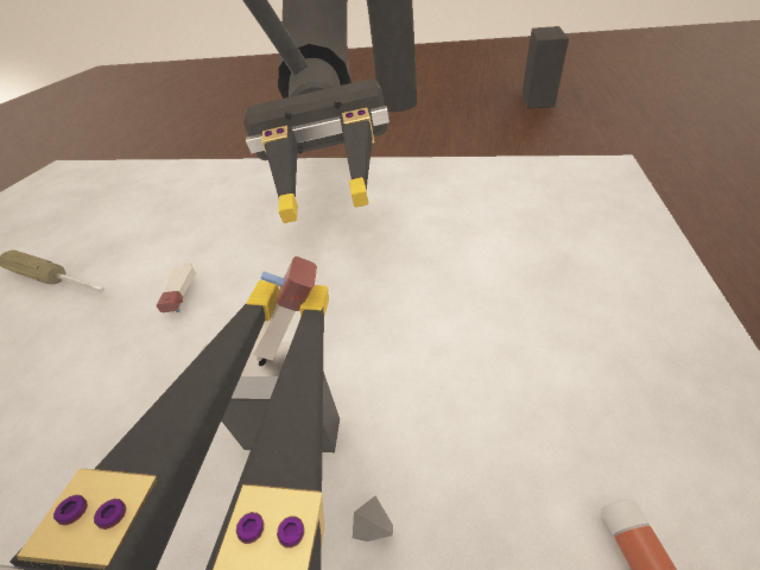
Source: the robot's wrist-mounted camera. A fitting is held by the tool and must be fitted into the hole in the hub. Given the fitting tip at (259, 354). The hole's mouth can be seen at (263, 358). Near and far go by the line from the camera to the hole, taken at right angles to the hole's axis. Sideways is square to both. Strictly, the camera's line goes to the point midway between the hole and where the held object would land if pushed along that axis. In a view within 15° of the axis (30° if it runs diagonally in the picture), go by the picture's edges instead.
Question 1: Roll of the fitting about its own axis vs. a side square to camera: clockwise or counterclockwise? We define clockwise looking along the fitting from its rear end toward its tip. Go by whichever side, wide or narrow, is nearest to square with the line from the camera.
counterclockwise

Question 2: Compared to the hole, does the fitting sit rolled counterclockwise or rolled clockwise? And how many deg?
counterclockwise, 6 degrees

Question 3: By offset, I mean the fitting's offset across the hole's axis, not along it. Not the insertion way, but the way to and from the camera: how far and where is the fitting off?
1 mm too far from the camera

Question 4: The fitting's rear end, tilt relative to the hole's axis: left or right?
right

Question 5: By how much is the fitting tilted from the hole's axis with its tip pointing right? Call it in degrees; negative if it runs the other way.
-30

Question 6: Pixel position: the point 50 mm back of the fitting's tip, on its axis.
(301, 275)

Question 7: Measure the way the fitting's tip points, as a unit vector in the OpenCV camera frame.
[-0.48, 0.67, 0.57]

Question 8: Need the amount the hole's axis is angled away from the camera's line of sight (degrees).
42 degrees

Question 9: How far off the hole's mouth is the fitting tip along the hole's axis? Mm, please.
2 mm

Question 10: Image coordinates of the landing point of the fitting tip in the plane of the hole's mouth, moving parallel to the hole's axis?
(261, 357)
